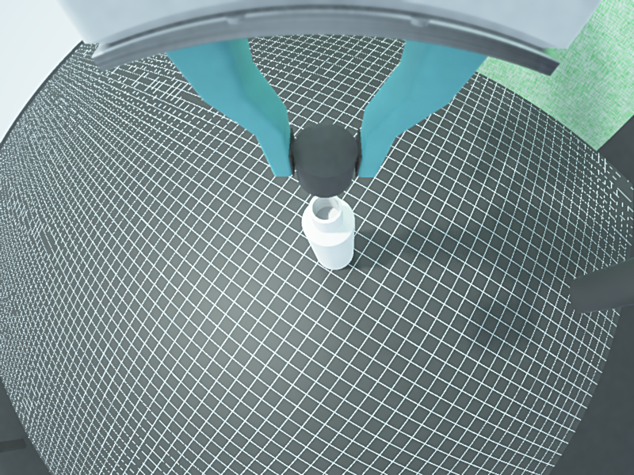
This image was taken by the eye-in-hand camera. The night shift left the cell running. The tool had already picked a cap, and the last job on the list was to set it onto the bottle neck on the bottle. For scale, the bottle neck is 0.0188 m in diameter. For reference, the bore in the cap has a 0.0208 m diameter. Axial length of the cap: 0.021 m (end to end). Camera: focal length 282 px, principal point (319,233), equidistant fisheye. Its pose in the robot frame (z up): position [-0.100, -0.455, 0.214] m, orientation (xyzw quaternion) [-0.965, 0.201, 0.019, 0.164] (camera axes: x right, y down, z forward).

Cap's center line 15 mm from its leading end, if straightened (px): (321,154)
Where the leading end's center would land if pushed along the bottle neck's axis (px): (329,202)
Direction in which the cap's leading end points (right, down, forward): [0.01, 0.26, 0.97]
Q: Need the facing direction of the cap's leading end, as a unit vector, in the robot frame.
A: [-0.07, 0.08, -0.99]
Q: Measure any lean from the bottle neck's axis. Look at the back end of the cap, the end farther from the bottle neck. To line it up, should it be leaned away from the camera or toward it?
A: Away
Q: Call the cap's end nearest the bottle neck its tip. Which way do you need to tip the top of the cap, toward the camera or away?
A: away
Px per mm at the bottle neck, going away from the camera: 1.6
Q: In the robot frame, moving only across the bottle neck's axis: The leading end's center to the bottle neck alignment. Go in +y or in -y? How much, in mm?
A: 1.7 mm -y
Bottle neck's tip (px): (325,207)
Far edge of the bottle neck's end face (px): (322,192)
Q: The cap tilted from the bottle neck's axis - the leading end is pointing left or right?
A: Left
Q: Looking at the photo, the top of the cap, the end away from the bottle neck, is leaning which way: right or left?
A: right
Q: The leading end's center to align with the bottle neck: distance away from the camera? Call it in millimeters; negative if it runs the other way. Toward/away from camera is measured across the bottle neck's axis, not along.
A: -2.5
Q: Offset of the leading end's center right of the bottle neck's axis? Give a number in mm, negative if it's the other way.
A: +3.0
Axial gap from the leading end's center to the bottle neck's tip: 33.2 mm
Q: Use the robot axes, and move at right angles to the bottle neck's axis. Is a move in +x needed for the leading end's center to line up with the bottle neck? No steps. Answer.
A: No
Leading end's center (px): (324,172)
